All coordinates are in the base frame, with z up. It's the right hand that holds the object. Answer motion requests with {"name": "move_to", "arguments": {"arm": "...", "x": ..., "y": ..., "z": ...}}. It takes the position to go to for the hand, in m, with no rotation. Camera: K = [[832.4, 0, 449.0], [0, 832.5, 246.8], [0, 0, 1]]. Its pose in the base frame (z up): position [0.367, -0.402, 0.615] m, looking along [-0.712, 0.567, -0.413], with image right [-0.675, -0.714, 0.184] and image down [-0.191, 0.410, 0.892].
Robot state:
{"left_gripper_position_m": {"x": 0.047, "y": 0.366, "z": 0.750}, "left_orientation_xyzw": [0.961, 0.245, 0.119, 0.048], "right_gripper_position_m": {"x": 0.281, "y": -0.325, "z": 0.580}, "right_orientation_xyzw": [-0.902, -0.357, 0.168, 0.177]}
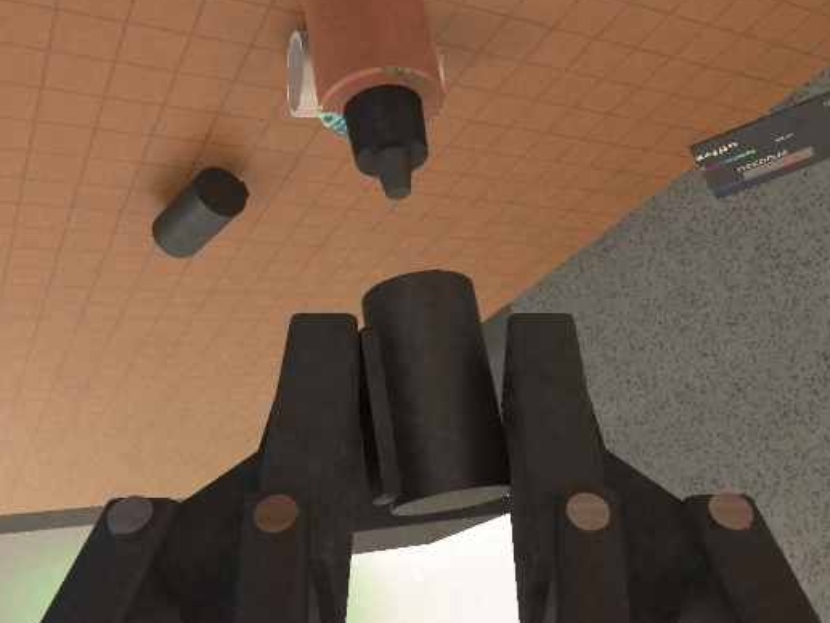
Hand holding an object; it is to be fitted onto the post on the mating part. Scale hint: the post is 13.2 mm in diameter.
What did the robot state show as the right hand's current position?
{"x": 0.281, "y": -0.325, "z": 0.580}

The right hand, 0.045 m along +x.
{"name": "move_to", "arguments": {"arm": "right", "x": 0.326, "y": -0.325, "z": 0.580}}
